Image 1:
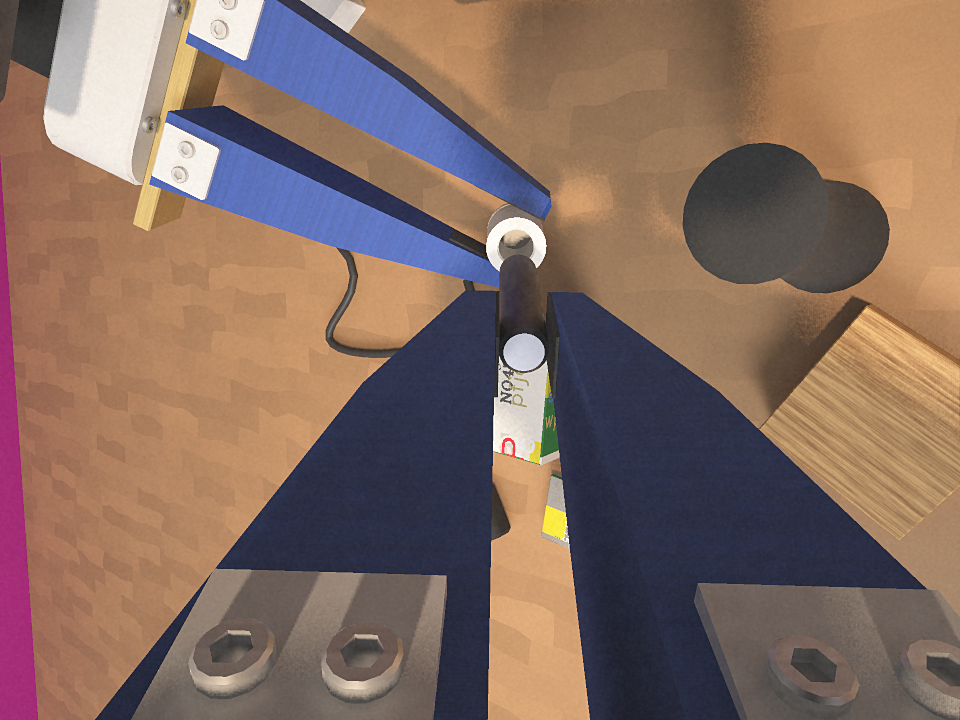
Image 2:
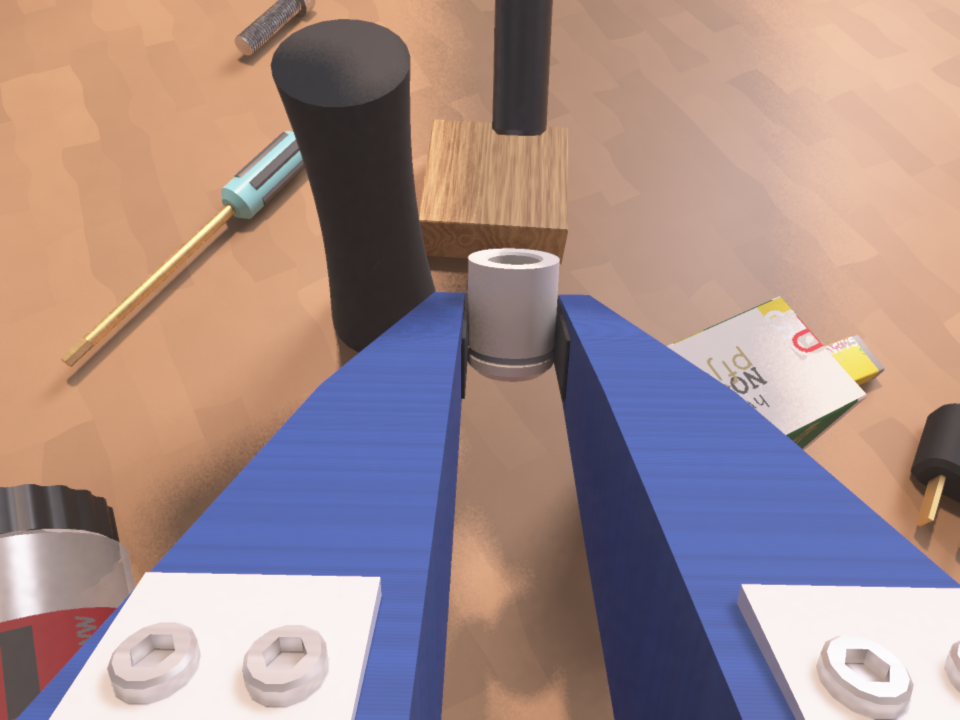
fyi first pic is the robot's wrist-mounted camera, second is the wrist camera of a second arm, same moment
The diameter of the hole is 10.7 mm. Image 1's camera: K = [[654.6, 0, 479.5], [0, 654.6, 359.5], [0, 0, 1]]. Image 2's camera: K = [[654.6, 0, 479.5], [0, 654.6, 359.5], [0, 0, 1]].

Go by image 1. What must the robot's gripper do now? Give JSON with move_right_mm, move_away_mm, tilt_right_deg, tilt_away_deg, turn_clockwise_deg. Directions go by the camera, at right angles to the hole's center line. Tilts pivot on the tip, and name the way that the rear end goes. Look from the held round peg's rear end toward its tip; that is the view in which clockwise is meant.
{"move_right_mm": 0.0, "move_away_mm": -0.2, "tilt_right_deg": 0, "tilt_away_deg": 0, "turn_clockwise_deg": 0}
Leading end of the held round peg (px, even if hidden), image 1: (517, 271)
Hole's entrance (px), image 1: (516, 247)
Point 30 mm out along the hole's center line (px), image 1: (518, 278)
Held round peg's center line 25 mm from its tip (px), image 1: (520, 303)
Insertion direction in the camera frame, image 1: [0.03, -0.43, 0.90]
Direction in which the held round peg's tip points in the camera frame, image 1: [0.03, -0.43, 0.90]
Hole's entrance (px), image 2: (513, 258)
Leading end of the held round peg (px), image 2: (519, 134)
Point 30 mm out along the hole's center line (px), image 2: (519, 97)
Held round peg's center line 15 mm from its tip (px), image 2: (522, 46)
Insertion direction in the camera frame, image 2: [-0.02, 0.93, 0.37]
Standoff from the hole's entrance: 24 mm
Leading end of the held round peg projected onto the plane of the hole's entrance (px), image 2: (514, 258)
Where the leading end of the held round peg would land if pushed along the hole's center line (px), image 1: (516, 247)

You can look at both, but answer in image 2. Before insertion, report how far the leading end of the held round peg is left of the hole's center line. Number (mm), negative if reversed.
0
